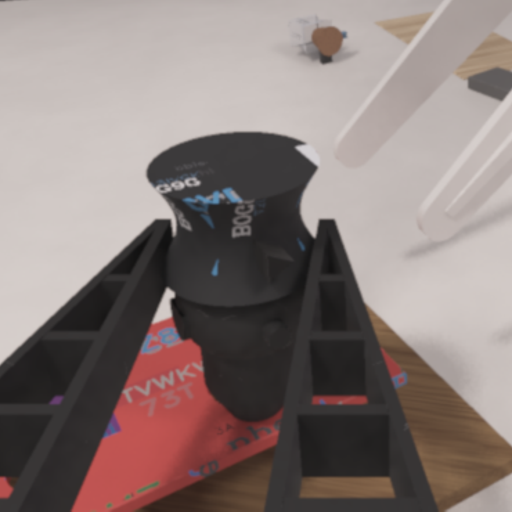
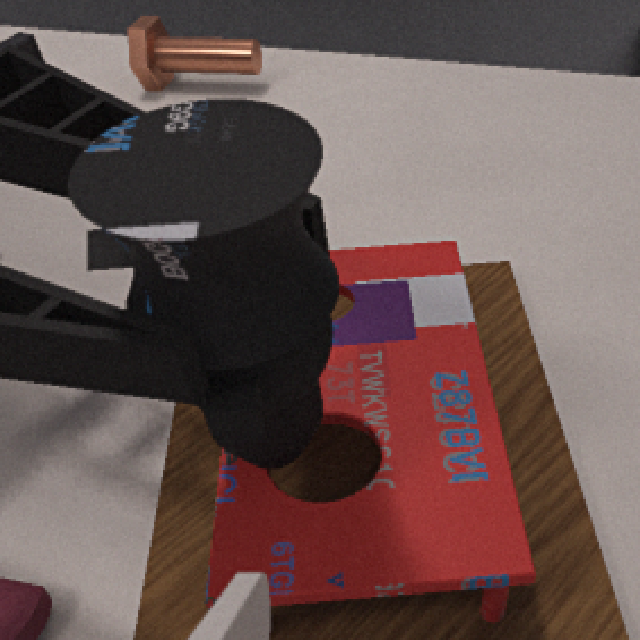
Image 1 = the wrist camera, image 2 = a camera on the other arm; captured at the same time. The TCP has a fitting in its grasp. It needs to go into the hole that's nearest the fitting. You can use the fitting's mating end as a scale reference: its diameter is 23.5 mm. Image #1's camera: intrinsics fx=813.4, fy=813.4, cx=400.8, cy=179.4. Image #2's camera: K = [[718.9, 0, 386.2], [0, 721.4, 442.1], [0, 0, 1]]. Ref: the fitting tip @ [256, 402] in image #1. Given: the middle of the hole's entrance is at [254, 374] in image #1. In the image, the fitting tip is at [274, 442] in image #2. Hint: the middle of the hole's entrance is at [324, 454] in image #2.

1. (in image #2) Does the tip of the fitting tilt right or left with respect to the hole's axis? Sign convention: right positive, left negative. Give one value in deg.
1

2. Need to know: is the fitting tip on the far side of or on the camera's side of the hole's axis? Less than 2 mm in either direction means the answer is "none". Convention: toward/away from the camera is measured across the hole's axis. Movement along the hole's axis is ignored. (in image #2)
Far side

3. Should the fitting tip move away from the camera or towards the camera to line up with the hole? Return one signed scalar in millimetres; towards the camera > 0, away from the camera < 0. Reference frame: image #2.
6

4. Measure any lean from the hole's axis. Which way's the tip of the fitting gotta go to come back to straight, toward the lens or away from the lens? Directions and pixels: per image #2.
Toward

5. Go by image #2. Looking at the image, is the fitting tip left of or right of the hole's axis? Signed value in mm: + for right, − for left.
-10

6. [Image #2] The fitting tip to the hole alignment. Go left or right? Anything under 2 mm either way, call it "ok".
Right
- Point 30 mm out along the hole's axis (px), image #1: [238, 278]
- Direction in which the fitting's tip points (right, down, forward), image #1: [-0.01, 0.90, 0.44]
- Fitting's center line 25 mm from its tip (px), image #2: [251, 359]
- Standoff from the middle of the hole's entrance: 1 mm
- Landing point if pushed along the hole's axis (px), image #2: [274, 444]
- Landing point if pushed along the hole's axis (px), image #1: [256, 404]
